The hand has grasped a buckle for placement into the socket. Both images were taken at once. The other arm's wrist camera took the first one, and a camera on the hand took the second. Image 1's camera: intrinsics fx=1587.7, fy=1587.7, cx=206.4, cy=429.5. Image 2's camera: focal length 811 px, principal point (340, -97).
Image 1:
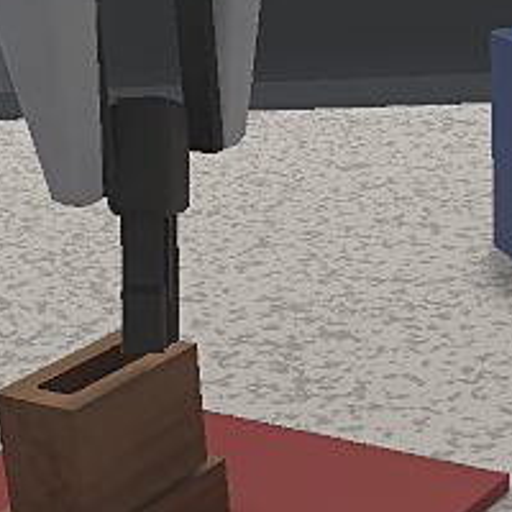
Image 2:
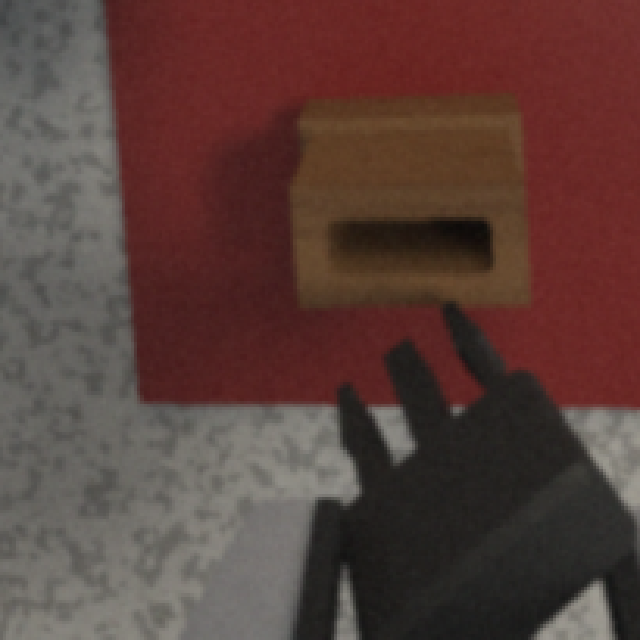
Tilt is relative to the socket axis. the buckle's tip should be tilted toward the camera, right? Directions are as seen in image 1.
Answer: no

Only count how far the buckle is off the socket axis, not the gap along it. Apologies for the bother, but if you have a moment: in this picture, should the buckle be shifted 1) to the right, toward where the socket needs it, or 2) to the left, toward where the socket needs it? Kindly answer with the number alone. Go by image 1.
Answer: 2

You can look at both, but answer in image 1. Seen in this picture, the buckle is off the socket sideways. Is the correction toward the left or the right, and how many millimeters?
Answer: Toward the left, 8.2 mm

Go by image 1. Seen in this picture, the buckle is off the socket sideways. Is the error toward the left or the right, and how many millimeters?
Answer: Toward the right, 8.2 mm

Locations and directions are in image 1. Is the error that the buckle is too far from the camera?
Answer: No

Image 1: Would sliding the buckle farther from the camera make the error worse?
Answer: No

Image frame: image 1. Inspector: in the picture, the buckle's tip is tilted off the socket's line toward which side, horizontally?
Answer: Left

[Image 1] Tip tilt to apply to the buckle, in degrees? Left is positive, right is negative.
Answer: -6°

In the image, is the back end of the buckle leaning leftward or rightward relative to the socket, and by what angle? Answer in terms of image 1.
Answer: Rightward, 6°
